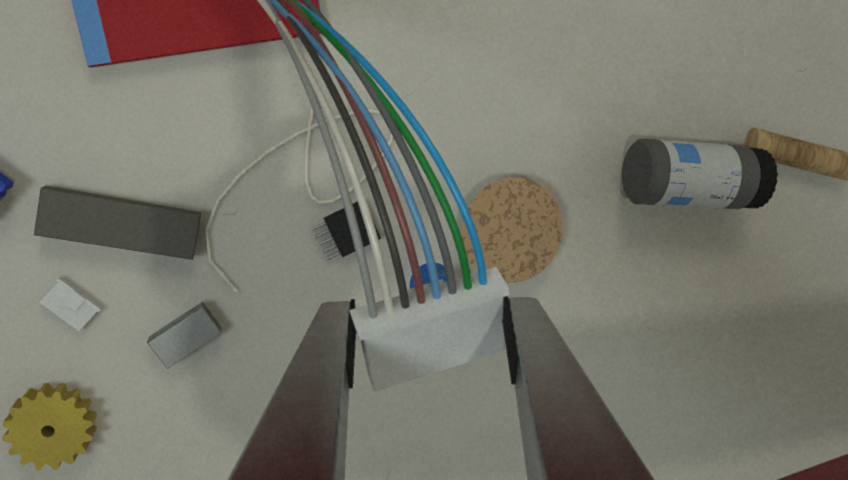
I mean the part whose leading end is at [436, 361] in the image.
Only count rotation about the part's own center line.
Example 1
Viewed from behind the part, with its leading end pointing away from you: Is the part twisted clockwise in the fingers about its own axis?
no
